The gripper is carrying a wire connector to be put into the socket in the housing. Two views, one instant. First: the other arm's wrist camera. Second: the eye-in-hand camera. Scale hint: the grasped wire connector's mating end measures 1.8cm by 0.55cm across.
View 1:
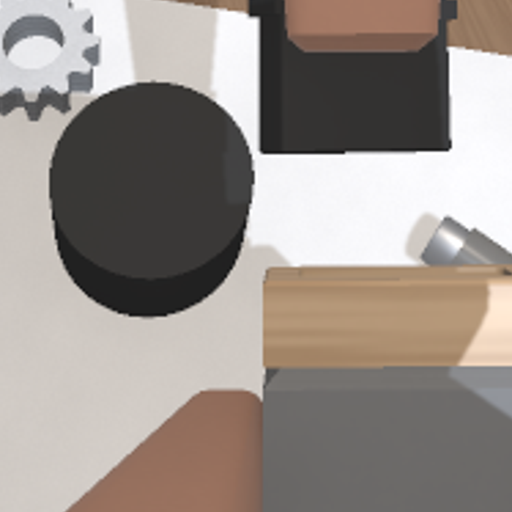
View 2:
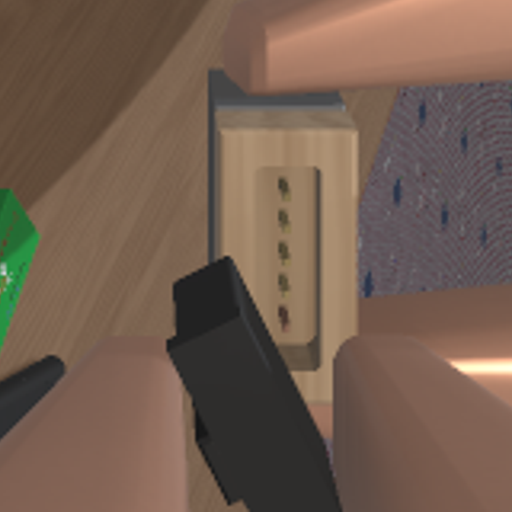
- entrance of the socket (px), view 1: (404, 272)
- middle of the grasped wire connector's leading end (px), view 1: (356, 152)
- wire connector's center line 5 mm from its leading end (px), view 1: (355, 97)
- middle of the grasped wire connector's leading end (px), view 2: (248, 363)
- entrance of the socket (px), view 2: (288, 269)
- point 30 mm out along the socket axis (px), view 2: (329, 435)
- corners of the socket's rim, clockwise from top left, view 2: (254, 166), (322, 166), (321, 371), (254, 371)
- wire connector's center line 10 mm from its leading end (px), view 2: (258, 422)
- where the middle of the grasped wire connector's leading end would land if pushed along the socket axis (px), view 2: (240, 312)
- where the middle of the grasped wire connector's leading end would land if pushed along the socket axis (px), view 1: (358, 267)
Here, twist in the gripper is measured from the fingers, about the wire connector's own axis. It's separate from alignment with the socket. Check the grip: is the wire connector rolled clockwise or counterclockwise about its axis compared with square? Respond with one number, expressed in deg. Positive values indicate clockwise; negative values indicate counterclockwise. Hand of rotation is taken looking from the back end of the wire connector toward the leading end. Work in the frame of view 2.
-26
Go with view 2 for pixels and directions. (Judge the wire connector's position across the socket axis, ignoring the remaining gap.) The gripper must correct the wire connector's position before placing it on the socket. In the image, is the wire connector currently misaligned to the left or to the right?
To the left
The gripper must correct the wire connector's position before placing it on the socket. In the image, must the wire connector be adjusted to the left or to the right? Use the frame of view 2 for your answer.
To the right
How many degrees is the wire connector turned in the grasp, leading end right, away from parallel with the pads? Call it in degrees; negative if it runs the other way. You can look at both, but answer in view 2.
0
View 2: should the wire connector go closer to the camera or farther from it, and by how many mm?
closer to the camera, 3 mm
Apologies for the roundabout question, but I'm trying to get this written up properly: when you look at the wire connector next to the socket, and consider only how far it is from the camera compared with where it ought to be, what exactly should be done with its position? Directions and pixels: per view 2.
Move it closer to the camera
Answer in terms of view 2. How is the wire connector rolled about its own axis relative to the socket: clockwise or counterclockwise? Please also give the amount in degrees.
26° counterclockwise
